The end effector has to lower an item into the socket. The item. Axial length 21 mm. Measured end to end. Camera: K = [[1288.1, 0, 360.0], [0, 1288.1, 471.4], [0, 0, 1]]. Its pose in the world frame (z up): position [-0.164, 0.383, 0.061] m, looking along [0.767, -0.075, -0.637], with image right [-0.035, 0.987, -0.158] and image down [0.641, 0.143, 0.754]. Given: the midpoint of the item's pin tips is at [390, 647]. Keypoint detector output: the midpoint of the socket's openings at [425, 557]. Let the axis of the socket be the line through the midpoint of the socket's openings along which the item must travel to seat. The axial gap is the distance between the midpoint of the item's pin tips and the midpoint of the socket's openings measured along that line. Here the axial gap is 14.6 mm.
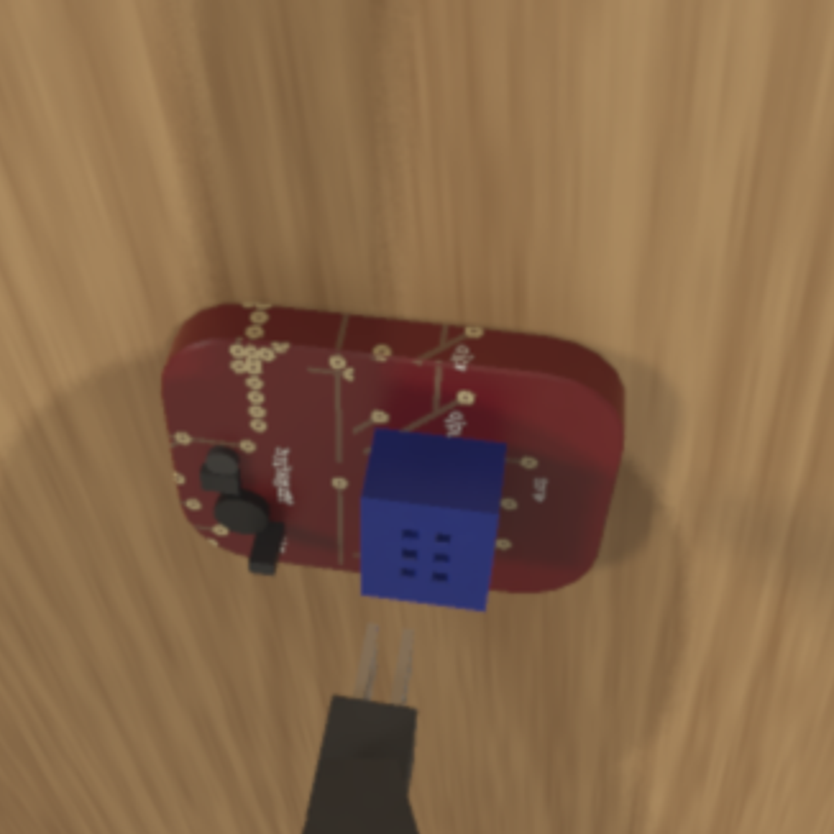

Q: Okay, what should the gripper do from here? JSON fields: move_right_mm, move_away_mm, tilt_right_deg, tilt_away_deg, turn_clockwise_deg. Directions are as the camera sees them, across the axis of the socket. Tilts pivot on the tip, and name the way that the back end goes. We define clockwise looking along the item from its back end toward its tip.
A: {"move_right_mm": 2.1, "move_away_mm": 4.0, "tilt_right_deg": 1, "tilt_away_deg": -3, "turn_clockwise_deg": 0}

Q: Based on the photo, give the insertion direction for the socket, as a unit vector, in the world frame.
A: [0.00, 0.00, -1.00]

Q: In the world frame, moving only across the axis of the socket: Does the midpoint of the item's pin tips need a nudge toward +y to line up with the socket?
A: yes
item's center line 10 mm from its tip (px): [372, 738]
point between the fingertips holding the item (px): [360, 798]
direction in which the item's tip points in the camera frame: [0.18, -0.78, 0.60]
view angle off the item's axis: 61 deg
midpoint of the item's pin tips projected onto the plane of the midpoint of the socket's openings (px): [409, 531]
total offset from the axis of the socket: 4.6 mm
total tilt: 3 deg
